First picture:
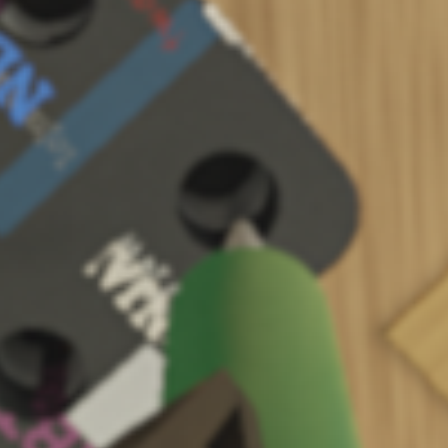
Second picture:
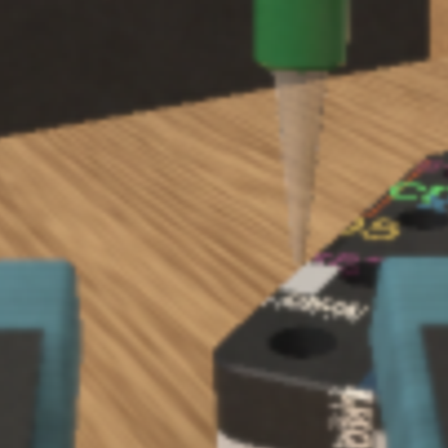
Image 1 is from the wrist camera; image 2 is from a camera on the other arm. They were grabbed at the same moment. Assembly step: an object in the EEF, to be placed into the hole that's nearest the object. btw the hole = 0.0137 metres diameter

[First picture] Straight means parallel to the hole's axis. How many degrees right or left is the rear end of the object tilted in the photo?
3° left.
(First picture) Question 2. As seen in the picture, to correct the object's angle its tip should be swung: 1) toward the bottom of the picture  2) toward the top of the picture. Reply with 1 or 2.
1
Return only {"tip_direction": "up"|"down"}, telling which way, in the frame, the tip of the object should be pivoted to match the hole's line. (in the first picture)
{"tip_direction": "down"}
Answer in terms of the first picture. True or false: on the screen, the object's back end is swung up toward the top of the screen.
False
